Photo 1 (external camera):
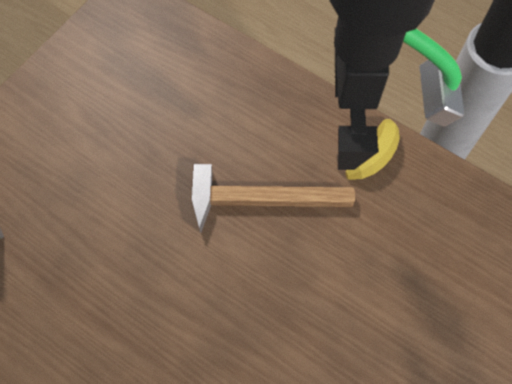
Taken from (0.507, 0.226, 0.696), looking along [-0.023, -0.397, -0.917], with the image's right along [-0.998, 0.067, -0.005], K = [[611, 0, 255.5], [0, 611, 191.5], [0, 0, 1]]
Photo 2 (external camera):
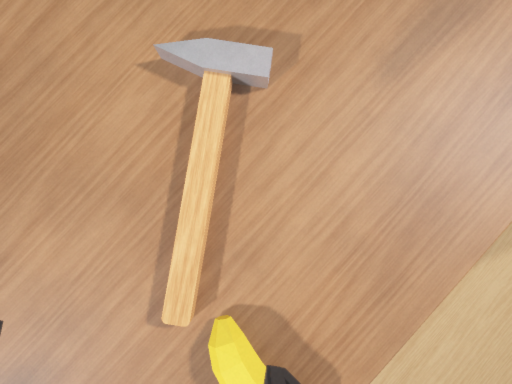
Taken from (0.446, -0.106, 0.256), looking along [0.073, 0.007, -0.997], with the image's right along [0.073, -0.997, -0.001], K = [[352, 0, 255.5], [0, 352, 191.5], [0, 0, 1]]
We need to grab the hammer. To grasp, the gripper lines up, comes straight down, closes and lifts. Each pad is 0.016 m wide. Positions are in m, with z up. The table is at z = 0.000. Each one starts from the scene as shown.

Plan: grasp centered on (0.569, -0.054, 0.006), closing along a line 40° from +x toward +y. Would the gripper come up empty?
Yes

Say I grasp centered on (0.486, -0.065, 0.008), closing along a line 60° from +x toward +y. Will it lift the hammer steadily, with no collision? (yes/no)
yes
